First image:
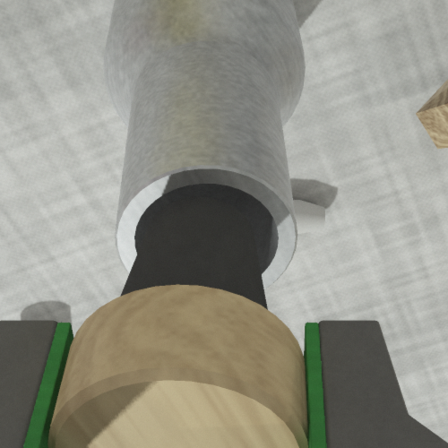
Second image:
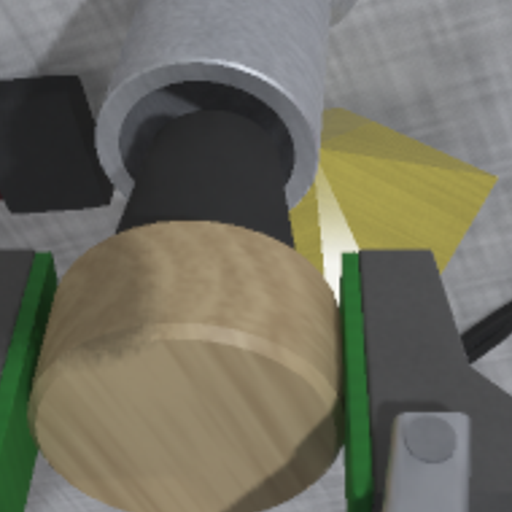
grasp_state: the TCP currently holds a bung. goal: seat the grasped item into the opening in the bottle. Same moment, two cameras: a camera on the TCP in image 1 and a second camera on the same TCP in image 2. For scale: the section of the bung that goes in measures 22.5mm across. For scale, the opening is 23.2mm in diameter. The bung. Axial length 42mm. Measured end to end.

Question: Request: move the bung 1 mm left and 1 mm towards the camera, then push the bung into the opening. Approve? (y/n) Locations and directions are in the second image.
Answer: No. Tilt the bung's rear end 4 degrees left, pivoting on its tip. Then make that move, and slide it straight in.
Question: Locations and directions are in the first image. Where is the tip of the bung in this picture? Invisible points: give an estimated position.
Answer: (200, 240)
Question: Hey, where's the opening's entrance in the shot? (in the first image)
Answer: (206, 241)
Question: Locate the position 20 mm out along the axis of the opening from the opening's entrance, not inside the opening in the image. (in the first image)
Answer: (207, 331)
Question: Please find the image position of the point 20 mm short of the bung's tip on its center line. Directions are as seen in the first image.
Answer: (191, 330)
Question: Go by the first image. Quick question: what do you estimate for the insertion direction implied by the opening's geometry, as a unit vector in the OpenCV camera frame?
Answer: [-0.06, -0.60, 0.80]
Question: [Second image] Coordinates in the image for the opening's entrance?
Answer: (206, 152)
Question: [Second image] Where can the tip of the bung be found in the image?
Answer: (213, 162)
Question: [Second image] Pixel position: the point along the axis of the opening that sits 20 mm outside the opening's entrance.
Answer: (183, 262)
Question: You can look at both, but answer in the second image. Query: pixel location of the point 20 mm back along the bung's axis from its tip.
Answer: (202, 274)
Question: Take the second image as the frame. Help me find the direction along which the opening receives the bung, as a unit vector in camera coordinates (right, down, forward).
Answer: [0.06, -0.60, 0.80]
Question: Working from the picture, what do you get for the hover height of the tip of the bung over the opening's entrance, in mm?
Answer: 1
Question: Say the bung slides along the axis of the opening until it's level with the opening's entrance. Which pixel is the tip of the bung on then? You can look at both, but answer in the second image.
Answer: (214, 158)
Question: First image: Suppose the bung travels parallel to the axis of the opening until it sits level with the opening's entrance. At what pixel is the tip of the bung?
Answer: (200, 237)
